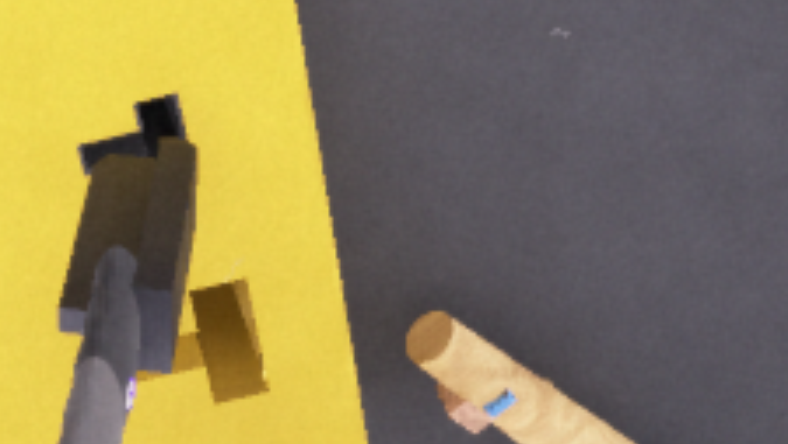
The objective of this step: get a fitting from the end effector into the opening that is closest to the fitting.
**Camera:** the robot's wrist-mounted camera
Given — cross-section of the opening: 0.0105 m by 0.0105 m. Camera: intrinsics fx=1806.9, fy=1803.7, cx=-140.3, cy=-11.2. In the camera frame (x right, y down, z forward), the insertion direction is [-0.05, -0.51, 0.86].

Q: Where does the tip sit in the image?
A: (147, 166)
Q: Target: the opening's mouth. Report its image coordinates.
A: (133, 148)
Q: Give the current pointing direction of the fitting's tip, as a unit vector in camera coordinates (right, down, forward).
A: [0.26, -0.55, 0.79]
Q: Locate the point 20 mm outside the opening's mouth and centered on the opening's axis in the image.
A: (170, 270)
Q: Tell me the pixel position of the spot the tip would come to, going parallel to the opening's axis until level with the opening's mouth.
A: (132, 117)
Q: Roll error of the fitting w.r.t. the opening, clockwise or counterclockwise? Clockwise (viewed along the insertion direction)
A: clockwise
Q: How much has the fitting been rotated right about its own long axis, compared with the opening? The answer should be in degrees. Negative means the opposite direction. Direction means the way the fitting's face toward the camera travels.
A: 10.0
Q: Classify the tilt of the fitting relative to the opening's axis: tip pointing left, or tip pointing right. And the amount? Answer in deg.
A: right, 18.0 deg
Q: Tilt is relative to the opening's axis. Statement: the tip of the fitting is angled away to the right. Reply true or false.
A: true
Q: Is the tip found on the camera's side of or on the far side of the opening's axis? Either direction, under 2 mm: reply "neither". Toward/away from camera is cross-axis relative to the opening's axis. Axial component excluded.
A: camera's side
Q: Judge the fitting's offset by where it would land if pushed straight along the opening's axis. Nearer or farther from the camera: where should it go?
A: farther
